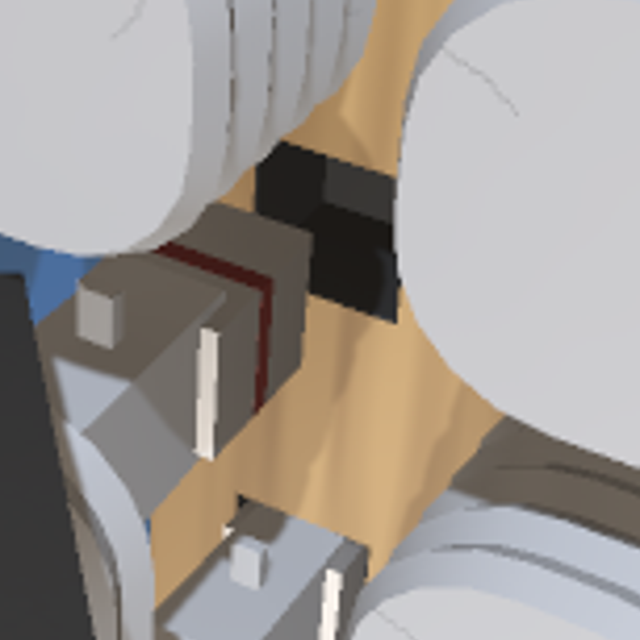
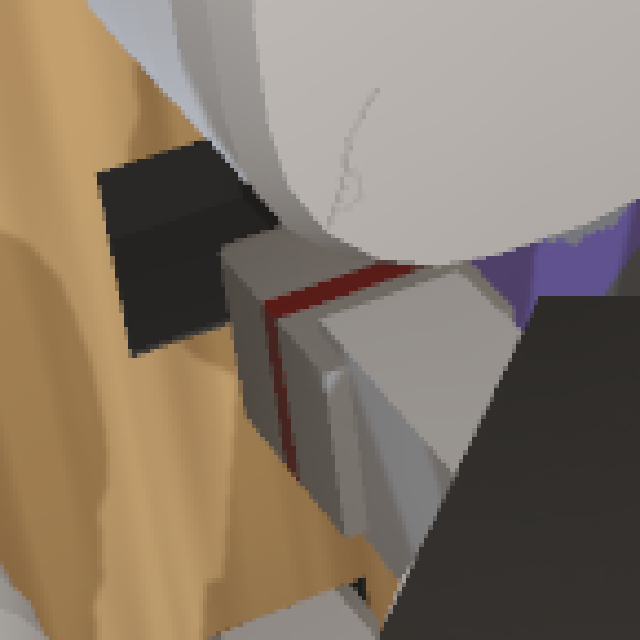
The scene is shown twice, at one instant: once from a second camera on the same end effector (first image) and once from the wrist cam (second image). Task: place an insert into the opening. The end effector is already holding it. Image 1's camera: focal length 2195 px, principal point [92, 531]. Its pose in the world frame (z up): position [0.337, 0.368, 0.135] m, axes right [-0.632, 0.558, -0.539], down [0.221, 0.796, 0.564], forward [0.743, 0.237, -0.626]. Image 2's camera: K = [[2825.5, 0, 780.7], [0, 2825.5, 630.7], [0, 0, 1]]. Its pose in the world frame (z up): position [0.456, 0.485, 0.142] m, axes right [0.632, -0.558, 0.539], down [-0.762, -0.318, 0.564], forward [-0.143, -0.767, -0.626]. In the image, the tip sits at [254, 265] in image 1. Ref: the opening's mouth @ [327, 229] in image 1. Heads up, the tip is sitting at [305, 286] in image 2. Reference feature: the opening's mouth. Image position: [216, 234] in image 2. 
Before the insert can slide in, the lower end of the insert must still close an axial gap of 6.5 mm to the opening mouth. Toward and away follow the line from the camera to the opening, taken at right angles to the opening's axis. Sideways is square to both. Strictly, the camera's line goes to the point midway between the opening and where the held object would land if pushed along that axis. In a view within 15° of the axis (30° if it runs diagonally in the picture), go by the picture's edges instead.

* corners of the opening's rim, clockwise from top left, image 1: [260, 135], [409, 184], [393, 321], [252, 271]
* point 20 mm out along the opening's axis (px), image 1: [173, 384]
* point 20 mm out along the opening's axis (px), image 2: [390, 434]
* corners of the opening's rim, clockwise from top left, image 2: [99, 175], [301, 112], [324, 288], [133, 354]
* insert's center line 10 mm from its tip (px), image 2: [395, 386]
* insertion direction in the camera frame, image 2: [-0.54, -0.56, 0.63]
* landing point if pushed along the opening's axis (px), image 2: [252, 225]
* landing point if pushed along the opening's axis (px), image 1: [301, 218]

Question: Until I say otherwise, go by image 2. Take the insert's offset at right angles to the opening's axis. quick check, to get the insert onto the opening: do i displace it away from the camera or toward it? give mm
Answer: toward the camera, 1.1 mm

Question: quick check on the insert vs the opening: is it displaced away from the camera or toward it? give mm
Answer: away from the camera, 1.1 mm

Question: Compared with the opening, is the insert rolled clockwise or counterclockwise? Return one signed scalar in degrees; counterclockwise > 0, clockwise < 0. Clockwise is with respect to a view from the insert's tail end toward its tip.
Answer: 0

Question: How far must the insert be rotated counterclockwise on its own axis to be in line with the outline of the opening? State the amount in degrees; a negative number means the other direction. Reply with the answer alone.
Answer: 0

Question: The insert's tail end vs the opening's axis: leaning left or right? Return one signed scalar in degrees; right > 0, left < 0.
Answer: 0

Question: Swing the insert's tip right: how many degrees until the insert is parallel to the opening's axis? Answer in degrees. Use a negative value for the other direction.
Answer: 0

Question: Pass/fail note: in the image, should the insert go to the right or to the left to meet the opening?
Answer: To the left

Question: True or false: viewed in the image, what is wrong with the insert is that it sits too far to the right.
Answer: True
